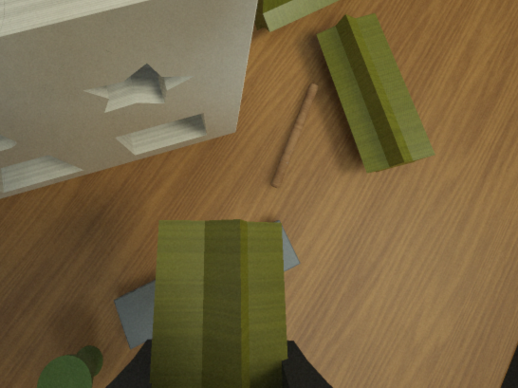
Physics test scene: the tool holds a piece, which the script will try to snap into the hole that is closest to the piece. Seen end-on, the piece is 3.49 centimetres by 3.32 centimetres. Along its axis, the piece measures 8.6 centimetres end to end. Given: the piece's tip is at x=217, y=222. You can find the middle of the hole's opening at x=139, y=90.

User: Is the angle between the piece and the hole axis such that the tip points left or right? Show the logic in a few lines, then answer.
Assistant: Tip at x=217, y=222
30 mm back along its center line: x=216, y=342
If it were straight, that would be at x=249, y=336
The difference has a component of 33.6 px left
At about 3.89 px/mm, that's 33.6 / 3.89 = 8.6 mm
Its back end leans asin(8.6 / 30) = 17° that way, so its tip points right
Answer: right
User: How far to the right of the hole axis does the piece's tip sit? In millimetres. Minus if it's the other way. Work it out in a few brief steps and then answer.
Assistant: Tip at x=217, y=222, hole at x=139, y=90
Gap along the axis ≈ 48.3 mm
Pushed straight in, it lands at x=175, y=71
Its miss has a component of 39.1 px right
Scale that way ≈ 3.07 px/mm
Offset = 39.1 / 3.07 = 12.7 mm
Answer: 12.7
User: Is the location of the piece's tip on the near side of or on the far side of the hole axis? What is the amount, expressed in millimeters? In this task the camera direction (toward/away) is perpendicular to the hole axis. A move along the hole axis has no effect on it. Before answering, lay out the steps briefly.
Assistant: Tip at x=217, y=222, hole at x=139, y=90
Gap along the axis ≈ 48.3 mm
Pushed straight in, it lands at x=175, y=71
Its miss has a component of 9.9 px to the near side
Scale that way ≈ 1.24 px/mm
Offset = 9.9 / 1.24 = 8.0 mm
Answer: 8.0 mm to the near side
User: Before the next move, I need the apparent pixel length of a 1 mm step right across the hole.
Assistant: 3.0
